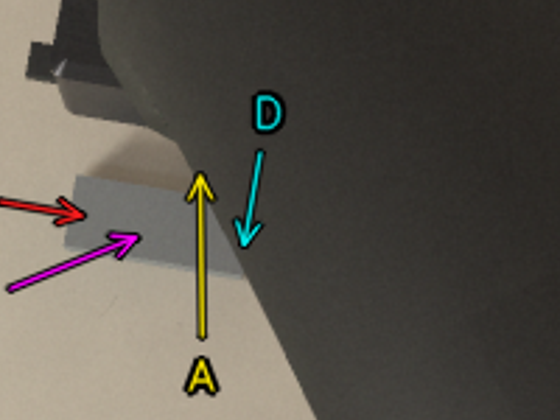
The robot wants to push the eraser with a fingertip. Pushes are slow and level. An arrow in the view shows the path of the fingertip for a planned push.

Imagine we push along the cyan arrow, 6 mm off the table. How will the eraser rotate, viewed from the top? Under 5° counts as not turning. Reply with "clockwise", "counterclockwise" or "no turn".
clockwise
